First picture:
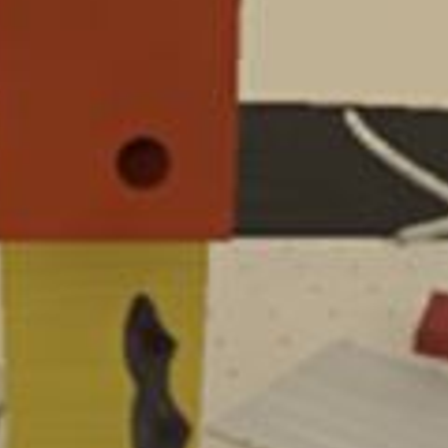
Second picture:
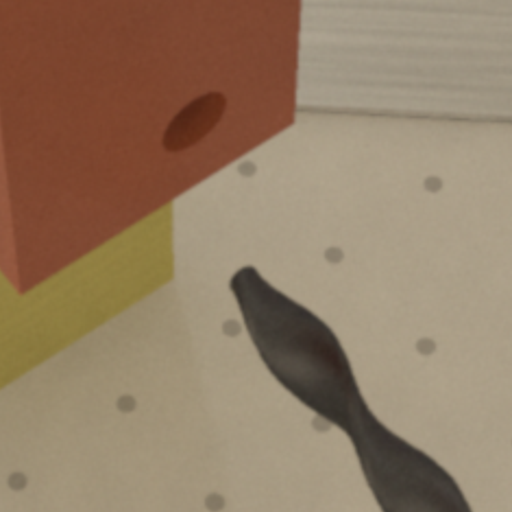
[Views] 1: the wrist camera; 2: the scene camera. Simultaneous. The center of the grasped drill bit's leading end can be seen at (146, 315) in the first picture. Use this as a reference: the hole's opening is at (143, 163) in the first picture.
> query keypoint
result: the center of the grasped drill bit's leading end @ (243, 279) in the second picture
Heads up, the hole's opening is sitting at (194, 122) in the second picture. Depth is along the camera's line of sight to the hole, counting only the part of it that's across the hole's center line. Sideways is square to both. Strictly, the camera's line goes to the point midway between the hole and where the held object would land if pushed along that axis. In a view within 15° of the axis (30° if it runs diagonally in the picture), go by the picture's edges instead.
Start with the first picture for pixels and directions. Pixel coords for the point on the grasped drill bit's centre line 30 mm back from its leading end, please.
(158, 405)
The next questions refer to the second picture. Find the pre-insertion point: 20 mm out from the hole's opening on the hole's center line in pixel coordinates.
(288, 225)
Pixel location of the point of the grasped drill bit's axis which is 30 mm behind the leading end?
(379, 447)
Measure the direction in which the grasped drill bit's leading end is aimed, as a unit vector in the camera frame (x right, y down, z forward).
[-0.55, -0.71, 0.44]
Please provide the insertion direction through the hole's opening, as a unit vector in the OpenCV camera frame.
[-0.54, -0.65, 0.54]
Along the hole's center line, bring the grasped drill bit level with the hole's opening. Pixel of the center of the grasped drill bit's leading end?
(196, 226)
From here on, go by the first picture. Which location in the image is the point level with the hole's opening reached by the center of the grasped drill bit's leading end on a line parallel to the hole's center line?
(142, 293)
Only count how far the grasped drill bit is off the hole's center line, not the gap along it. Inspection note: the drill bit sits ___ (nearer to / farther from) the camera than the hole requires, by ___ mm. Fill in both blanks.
Farther from, 26.1 mm
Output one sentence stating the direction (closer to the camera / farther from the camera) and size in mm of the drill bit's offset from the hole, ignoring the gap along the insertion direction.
The drill bit is 26.1 mm farther from the camera.
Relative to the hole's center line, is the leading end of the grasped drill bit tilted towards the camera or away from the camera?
towards
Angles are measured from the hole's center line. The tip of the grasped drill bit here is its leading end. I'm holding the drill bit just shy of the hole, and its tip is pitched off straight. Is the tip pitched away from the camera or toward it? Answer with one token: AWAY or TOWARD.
TOWARD
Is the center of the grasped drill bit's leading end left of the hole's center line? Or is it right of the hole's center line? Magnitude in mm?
left, 5.7 mm
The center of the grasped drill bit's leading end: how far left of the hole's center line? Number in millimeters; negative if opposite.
5.7
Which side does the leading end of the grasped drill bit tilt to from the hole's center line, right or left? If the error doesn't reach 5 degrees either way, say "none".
none
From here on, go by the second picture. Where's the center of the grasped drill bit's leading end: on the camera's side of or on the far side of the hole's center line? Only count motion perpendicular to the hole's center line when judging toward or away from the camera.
far side
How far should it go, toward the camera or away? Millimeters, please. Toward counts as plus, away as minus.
+25.0 mm
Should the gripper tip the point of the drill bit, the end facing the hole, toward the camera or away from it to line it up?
Away from it
